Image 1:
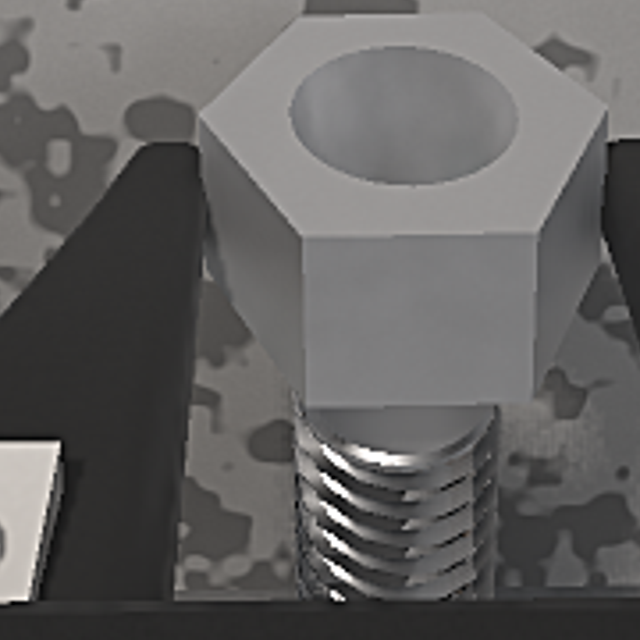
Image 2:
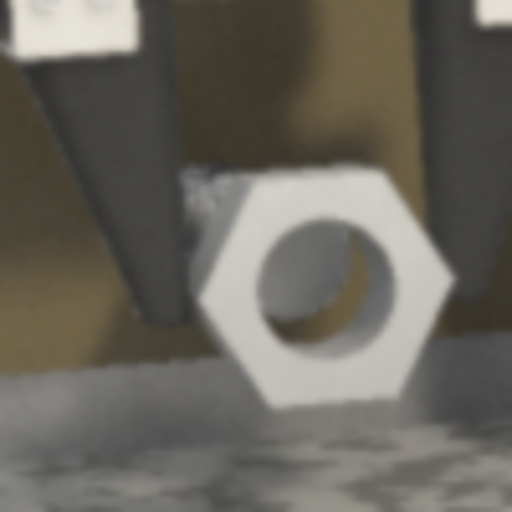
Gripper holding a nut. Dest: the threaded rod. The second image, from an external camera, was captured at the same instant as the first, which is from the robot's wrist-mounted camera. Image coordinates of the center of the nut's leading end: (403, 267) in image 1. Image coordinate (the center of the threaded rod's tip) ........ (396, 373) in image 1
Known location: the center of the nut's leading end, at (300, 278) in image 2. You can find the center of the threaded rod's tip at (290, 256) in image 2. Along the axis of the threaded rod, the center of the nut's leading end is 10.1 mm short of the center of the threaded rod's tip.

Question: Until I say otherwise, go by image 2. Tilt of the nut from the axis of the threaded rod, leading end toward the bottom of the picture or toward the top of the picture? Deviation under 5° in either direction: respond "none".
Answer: none
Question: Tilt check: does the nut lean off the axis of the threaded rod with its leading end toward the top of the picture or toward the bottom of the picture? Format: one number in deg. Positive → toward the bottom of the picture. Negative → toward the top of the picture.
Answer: 1
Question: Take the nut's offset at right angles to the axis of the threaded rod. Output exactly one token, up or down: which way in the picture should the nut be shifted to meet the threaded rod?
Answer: up
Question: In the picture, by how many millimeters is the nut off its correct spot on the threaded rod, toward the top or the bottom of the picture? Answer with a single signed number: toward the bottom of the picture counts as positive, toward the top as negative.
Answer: +2.2 mm
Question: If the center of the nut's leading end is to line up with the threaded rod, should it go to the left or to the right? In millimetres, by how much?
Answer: 0.6 mm right
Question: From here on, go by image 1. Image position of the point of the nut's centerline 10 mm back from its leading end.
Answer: (403, 176)
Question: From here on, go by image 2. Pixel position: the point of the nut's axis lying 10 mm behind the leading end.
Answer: (315, 284)
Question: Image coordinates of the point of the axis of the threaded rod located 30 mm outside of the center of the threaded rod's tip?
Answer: (334, 277)
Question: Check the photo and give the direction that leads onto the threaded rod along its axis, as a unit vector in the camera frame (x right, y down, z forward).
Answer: [-0.11, 0.00, 0.99]
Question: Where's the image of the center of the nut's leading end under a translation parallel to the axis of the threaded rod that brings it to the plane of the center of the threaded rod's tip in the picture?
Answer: (286, 270)
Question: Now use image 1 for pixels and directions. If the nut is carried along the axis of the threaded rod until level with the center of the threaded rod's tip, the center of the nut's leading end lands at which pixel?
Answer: (402, 355)
